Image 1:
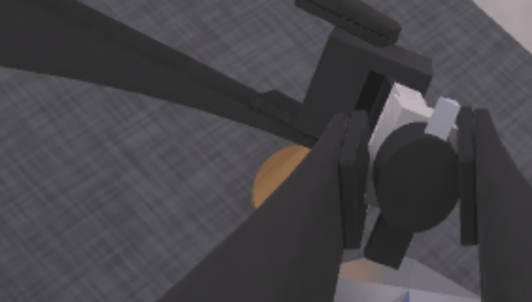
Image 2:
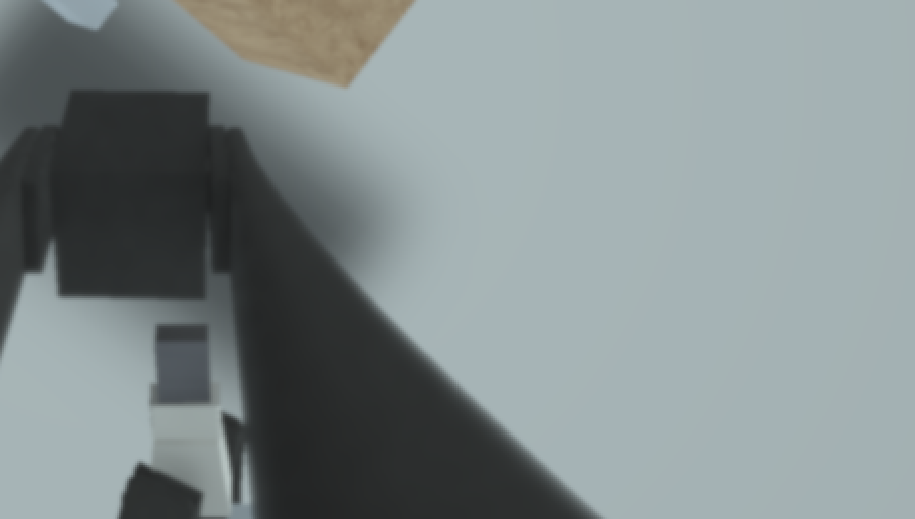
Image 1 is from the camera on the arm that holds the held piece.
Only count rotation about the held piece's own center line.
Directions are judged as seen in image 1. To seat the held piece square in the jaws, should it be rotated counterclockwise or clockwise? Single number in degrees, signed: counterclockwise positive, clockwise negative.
25

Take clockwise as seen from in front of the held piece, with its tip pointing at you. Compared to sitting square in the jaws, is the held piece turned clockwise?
No

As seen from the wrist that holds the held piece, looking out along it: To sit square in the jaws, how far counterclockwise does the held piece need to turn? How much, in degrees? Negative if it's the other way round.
25

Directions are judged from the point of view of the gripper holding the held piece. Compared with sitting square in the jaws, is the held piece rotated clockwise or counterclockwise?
Clockwise
